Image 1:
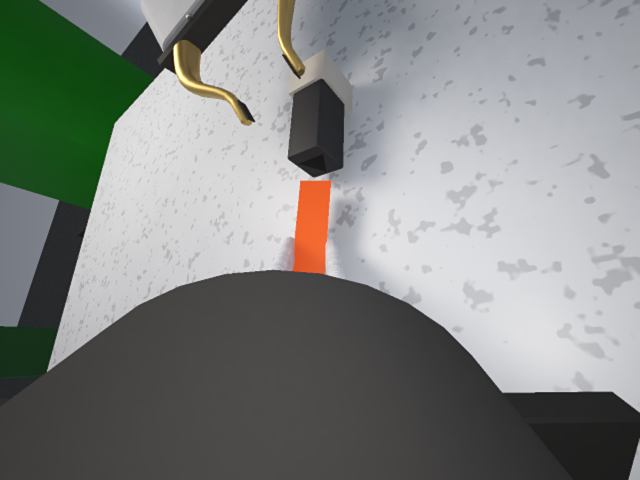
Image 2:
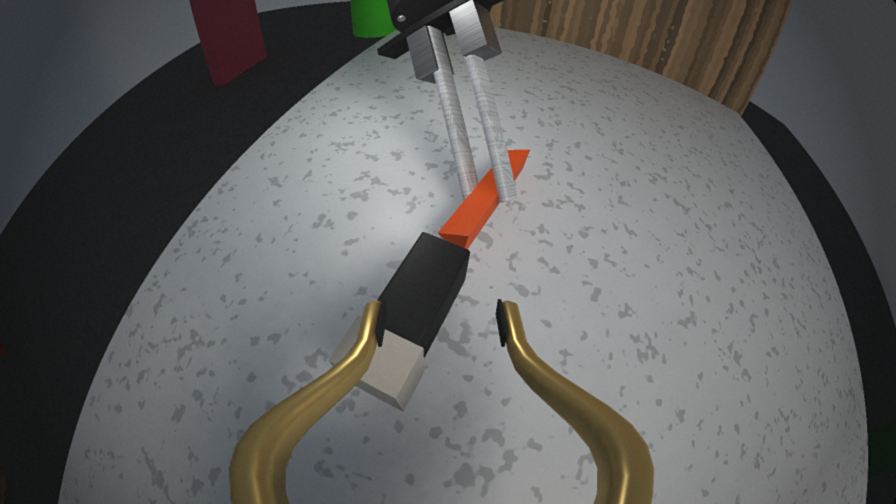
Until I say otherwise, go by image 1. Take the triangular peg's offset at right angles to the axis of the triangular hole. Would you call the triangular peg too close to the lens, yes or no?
No
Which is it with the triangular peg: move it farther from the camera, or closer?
Move it closer to the camera, 3 mm.
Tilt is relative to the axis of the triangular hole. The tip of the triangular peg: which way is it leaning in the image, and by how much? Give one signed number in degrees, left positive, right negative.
-2°
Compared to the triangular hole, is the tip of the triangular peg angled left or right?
Right.
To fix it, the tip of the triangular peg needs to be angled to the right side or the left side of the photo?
It needs to be angled to the left side.
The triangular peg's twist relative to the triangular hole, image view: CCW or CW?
CW
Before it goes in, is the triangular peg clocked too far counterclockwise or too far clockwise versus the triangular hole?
clockwise
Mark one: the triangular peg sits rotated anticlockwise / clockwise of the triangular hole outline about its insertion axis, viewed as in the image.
clockwise
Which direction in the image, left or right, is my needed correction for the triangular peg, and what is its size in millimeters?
Left, 2 mm
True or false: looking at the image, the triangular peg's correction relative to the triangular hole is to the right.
False
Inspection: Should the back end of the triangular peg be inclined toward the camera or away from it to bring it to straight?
The back end should be inclined 6° toward the camera.
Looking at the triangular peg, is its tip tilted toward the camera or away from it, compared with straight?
toward
